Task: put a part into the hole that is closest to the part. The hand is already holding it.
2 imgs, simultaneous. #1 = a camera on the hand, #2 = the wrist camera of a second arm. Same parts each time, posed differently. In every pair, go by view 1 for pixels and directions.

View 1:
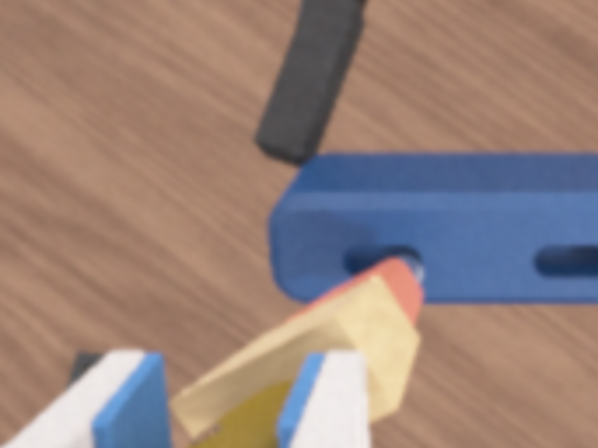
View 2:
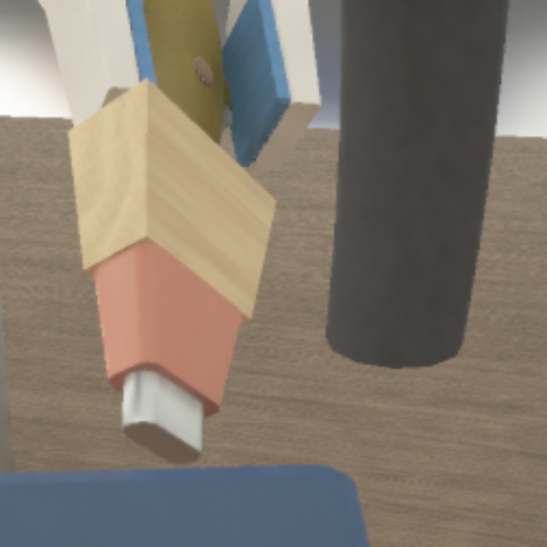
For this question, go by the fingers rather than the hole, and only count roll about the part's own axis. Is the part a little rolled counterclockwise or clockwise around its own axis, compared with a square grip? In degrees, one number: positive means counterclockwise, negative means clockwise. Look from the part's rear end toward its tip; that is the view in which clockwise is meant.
32

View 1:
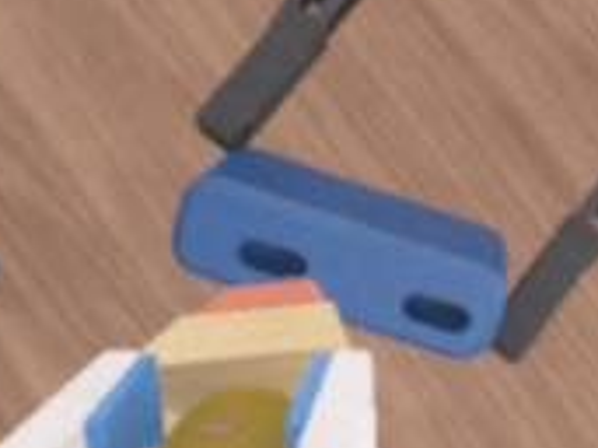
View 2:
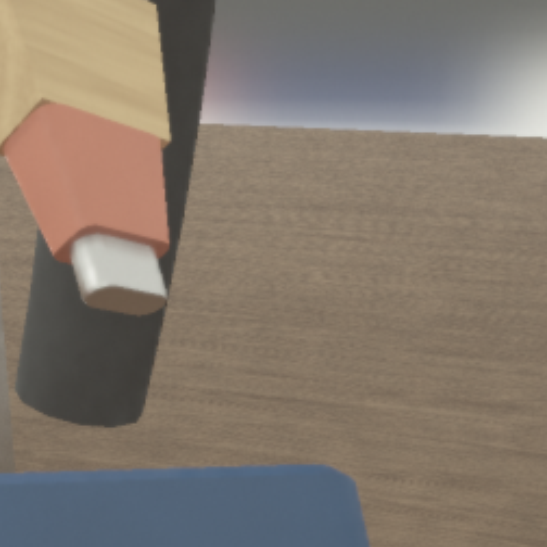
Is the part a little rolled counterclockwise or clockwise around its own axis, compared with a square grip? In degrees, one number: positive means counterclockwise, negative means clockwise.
4
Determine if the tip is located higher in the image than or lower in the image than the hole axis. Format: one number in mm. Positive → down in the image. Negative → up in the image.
-2
